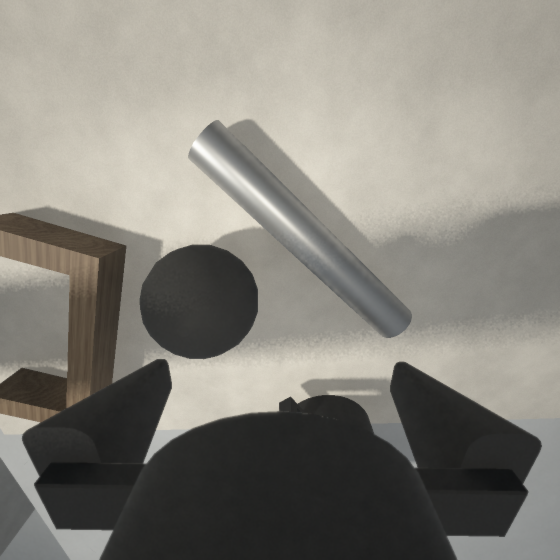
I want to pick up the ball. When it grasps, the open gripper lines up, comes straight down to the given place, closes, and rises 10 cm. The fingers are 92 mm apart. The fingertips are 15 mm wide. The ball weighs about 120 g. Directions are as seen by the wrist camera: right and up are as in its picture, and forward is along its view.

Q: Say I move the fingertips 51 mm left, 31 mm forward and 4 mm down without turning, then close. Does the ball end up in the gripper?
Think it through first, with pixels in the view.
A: Open fingertips: (97, 361) and (271, 363)
Their height above the table: 78 mm
Way in: clear.
Between the pads: nothing. They close 6 mm short of it.
Answer: No.

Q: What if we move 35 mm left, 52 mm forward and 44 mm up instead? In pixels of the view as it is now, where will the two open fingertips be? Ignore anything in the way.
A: (146, 271) and (298, 273)

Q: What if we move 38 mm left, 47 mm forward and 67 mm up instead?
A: (139, 232) and (294, 233)

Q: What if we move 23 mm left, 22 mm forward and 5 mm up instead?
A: (142, 348) and (327, 350)

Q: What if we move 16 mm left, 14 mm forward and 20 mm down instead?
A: (149, 407) and (346, 409)
